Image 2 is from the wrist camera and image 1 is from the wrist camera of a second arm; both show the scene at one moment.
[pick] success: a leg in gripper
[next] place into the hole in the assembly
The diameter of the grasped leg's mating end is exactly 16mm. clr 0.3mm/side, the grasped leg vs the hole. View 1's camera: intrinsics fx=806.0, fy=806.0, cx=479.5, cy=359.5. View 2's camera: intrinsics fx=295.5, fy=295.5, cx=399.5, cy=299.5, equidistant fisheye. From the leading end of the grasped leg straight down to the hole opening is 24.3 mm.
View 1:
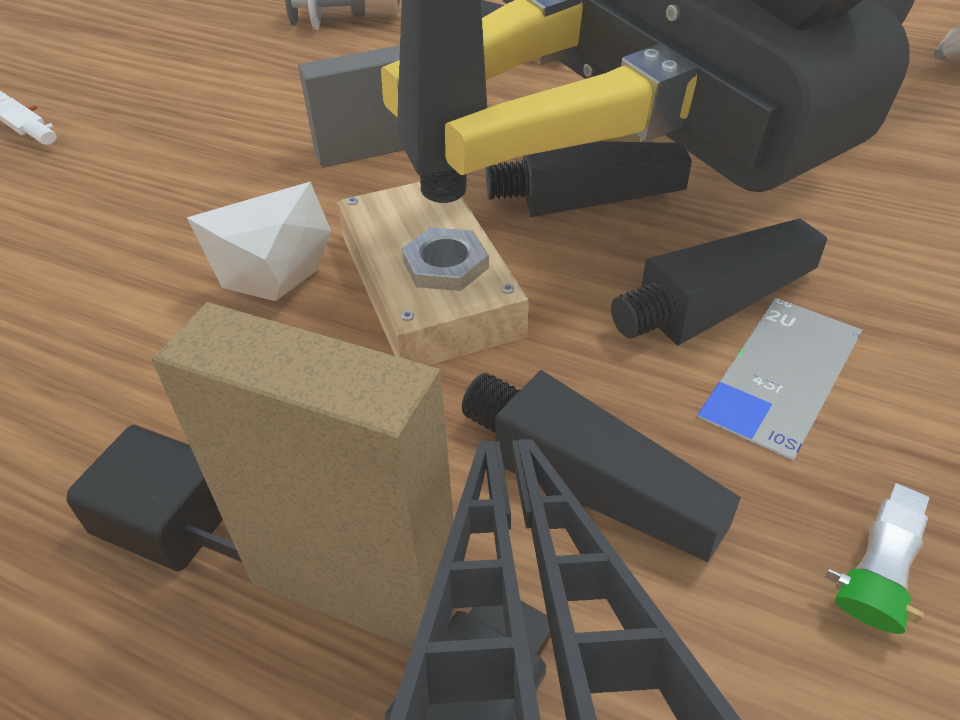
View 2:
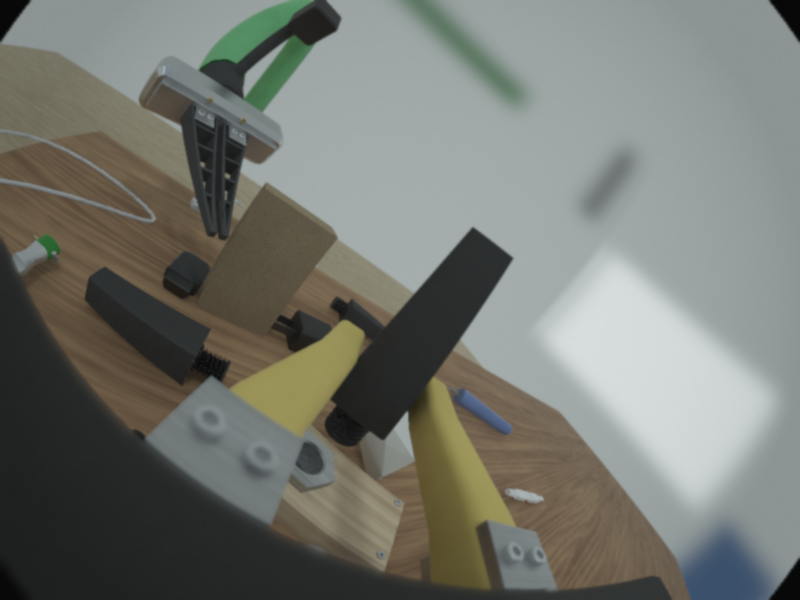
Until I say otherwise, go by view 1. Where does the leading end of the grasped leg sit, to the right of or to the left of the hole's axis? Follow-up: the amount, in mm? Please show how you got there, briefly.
Tip at (443, 189), hole at (444, 251)
Gap along the axis ≈ 24.3 mm
Pushed straight in, it lands at (447, 247)
Its miss has a component of 2.8 px to the right
Scale that way ≈ 2.81 px/mm
Offset = 2.8 / 2.81 = 1.0 mm
Final answer: 1.0 mm right

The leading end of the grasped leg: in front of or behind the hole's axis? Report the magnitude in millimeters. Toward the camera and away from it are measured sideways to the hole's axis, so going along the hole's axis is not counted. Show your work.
View 1: tip at (443, 189), hole at (444, 251)
View 2: tip at (341, 431), hole at (308, 456)
Let g be the gap along the axis, d the offset away from view 1's camera, and s the offset to the right in view 1
s ≈ 1.0 mm
In view 1 it looks 20.5 mm out along the axis: 0.79 g + 0.61 d = 20.5
In view 2 it looks 1.7 mm across the axis (right is positive): 0.98 d - 0.21 s = 1.7
Solving: g = 24.4 mm, d = 1.9 mm
Final answer: 1.9 mm behind

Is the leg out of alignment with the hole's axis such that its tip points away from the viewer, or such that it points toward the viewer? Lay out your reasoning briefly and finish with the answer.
Tip at (443, 189)
50 mm back along its center line: (441, 49)
If it were straight, that would be at (433, 43)
The difference has a component of 6.0 px toward the viewer
At about 1.5 px/mm, that's 6.0 / 1.5 = 4.0 mm
Its rear end leans asin(4.0 / 50) = 5° that way, so its tip points away from the viewer
Final answer: Away
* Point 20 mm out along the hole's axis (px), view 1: (441, 203)
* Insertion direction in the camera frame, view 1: [0.03, 0.70, 0.71]
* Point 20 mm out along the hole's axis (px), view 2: (333, 432)
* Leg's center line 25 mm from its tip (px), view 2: (378, 388)
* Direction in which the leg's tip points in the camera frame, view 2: [-0.59, 0.79, 0.20]
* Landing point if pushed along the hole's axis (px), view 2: (309, 460)
